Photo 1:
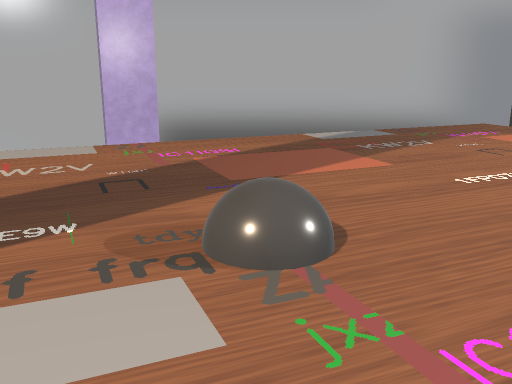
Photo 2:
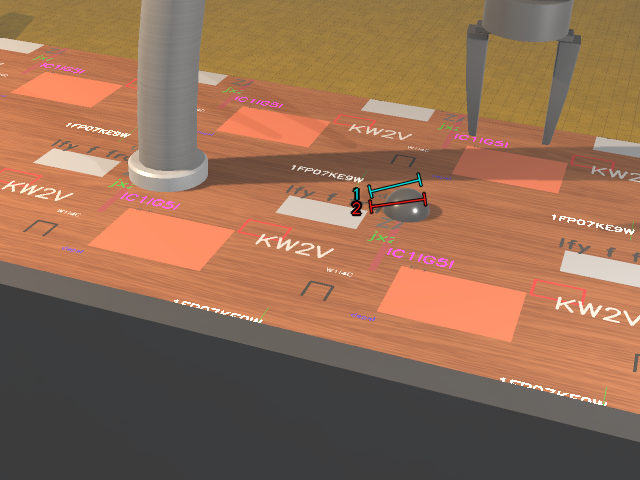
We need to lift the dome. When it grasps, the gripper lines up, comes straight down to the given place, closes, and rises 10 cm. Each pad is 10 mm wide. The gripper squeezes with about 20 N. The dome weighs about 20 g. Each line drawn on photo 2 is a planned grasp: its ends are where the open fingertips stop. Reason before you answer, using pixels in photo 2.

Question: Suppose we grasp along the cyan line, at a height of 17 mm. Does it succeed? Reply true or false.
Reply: Open fingertips: (370, 191) and (419, 179)
Way in: clear.
Between the pads: nothing. They close 5 mm to the side of it.
Answer: false
